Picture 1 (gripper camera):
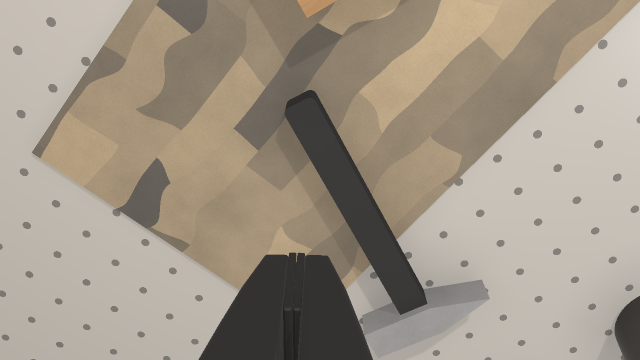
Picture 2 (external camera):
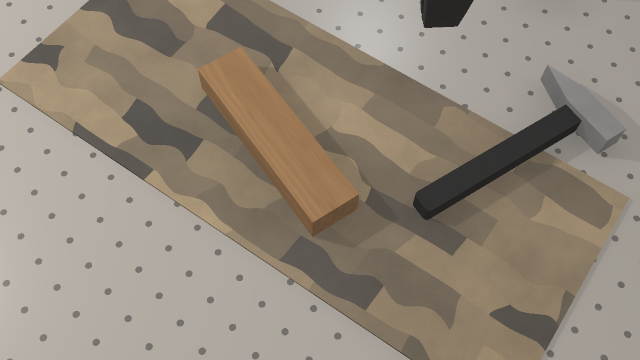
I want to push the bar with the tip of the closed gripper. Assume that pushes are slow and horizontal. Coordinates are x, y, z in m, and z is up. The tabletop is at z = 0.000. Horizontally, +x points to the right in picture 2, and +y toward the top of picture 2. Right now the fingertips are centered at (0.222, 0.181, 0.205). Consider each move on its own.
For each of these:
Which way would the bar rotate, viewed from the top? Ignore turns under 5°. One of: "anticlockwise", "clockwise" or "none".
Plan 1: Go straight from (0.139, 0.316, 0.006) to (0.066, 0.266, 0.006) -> anticlockwise
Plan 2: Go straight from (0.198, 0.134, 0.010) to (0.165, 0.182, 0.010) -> none
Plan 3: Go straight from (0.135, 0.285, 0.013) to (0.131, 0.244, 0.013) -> anticlockwise
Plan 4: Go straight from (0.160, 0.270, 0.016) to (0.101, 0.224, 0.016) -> anticlockwise
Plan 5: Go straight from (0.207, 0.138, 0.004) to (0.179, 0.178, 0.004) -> none
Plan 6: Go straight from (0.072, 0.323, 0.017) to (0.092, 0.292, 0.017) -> none
